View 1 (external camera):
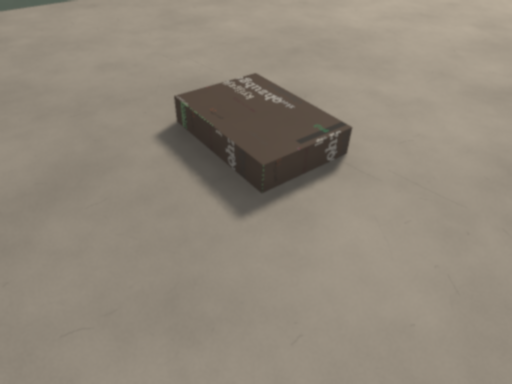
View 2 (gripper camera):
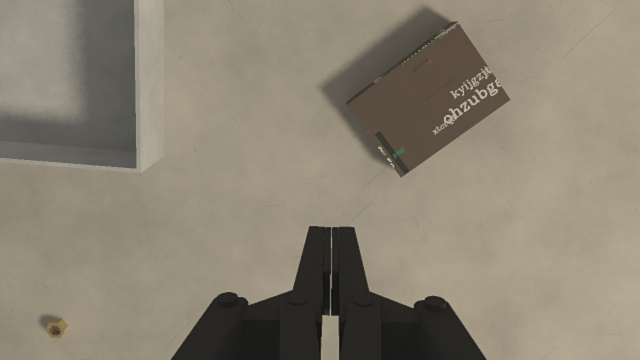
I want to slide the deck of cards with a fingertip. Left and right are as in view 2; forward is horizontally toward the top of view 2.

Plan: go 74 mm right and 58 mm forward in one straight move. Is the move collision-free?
Yes
